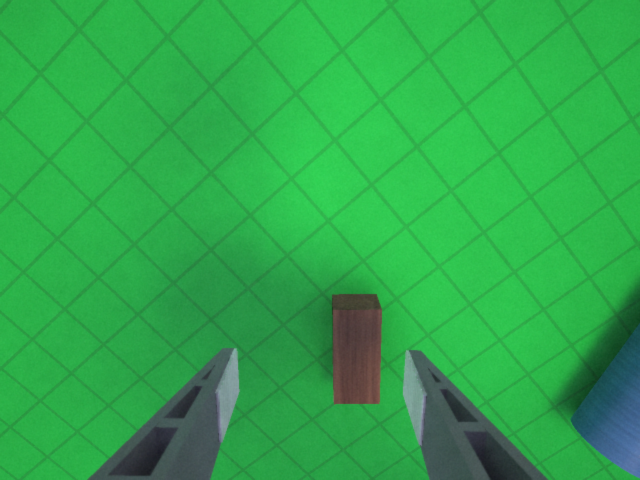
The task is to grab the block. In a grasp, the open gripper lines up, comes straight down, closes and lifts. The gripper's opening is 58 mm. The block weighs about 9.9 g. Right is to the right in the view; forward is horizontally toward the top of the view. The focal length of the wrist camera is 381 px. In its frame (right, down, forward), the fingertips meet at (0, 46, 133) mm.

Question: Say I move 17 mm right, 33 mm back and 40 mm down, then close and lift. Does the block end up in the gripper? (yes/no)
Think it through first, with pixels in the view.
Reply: Open fingertips: (296, 381) and (418, 383)
Their height above the table: 8 mm
Way in: clear.
The fingers overlap it by 9 mm from their tips.
Width at the pads: 20 mm
Once gripped, the pads press on it head-on.
Weight: about 9.9 g
Center of mass: (355, 348), 18 mm horizontally from the middle of where it's gripped
The pads can hold that.
Answer: yes
